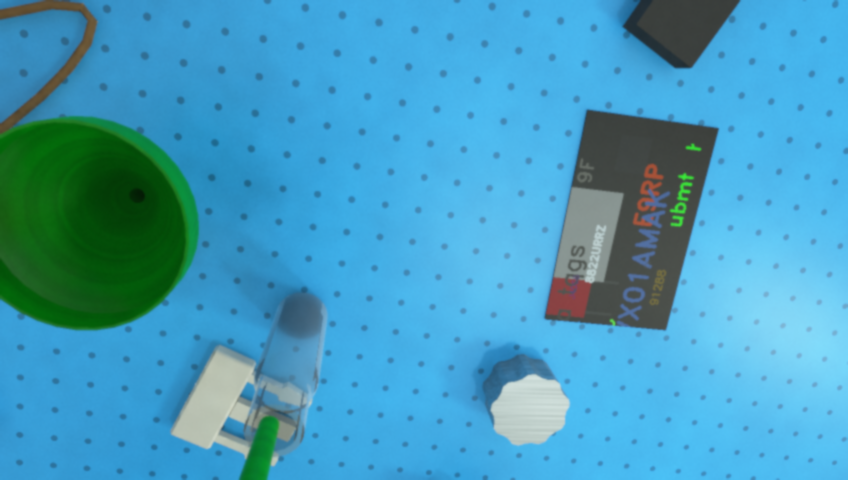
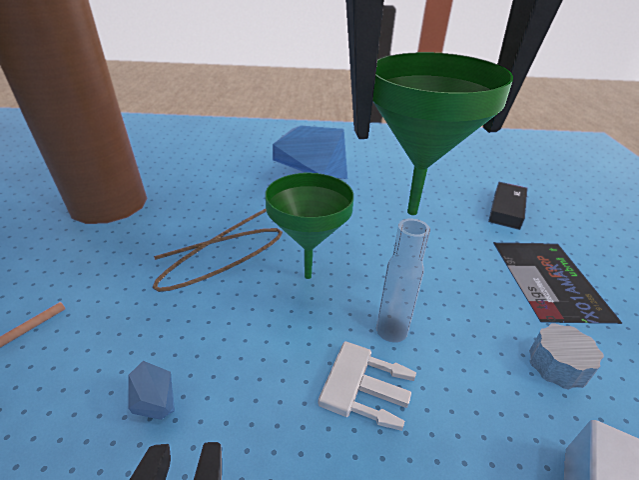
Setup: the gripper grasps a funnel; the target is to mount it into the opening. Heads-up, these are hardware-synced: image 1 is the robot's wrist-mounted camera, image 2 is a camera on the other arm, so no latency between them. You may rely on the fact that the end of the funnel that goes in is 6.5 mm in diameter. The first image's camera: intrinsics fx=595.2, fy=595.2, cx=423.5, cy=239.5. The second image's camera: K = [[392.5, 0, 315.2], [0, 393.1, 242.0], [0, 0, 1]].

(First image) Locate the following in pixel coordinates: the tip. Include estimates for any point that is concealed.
[269, 424]

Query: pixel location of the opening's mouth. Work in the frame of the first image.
[274, 431]

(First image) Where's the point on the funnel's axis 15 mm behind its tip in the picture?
[258, 462]

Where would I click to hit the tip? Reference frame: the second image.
[412, 212]

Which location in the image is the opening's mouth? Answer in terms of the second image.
[414, 227]

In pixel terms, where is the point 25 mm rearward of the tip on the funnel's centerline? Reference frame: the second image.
[420, 169]

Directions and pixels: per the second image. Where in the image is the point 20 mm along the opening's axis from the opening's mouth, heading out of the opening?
[421, 193]

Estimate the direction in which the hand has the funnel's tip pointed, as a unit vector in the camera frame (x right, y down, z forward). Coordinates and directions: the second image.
[0.00, 0.77, 0.64]

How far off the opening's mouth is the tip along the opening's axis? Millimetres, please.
5.4 mm

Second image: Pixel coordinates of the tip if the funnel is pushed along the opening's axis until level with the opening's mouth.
[410, 221]

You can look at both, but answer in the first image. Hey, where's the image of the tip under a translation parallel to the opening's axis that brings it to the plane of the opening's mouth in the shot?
[272, 412]

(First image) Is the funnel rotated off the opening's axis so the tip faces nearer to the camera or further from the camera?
Nearer

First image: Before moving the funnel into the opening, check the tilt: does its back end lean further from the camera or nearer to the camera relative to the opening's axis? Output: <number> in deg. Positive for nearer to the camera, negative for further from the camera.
-2

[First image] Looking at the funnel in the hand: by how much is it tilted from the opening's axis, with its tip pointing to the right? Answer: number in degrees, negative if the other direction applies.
1

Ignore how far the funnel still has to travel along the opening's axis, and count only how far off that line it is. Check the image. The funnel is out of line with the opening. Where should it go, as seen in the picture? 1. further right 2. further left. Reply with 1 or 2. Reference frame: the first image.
1

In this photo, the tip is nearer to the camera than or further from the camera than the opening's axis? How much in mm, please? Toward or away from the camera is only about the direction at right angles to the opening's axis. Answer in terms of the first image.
5.3 mm nearer
